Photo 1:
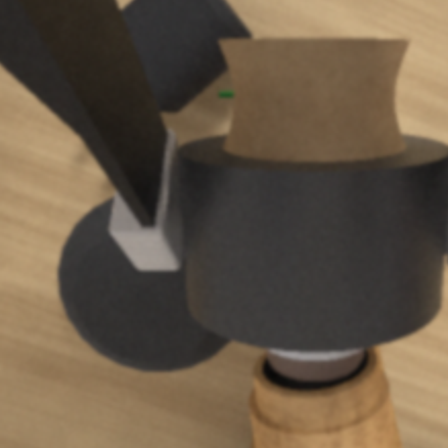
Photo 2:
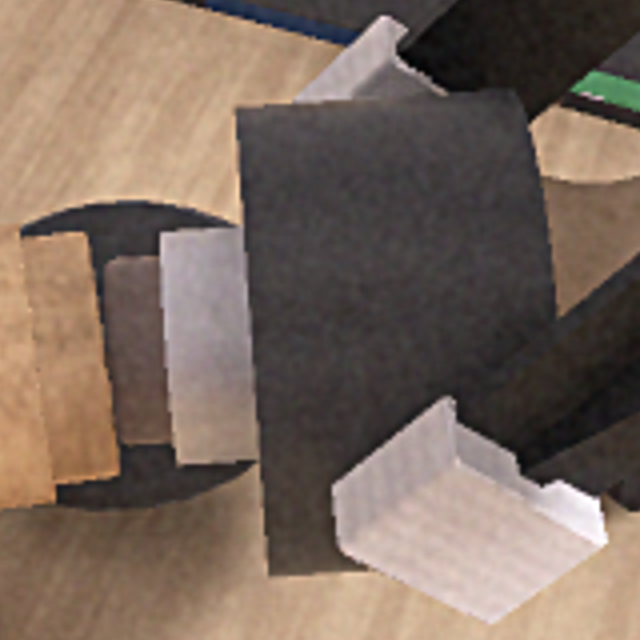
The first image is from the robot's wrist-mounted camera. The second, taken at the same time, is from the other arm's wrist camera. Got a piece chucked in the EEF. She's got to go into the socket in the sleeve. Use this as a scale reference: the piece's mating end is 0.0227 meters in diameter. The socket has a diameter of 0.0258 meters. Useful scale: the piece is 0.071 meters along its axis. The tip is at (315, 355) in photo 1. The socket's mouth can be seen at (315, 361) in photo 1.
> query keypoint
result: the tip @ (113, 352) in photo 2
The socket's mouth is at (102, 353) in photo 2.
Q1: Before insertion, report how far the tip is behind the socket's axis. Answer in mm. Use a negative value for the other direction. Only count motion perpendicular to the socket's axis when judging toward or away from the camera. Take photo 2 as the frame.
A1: 0

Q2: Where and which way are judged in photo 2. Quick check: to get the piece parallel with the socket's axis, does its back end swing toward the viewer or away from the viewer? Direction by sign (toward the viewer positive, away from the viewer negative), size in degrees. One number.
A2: -5

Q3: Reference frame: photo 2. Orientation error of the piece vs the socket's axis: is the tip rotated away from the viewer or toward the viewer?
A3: away

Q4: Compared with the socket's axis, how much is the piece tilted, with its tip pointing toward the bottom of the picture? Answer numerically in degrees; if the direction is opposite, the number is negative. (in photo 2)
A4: -4

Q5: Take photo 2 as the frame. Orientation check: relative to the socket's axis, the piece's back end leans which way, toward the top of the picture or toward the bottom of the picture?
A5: down
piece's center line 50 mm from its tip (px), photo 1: (314, 145)
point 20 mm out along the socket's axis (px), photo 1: (305, 282)
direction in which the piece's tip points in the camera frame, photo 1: [0.00, 0.96, 0.28]
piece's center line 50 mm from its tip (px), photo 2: (523, 323)
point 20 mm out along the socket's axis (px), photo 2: (265, 330)
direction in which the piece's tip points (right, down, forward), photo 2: [-1.00, 0.07, -0.01]
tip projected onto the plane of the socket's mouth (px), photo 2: (102, 354)
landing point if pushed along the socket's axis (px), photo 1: (315, 360)
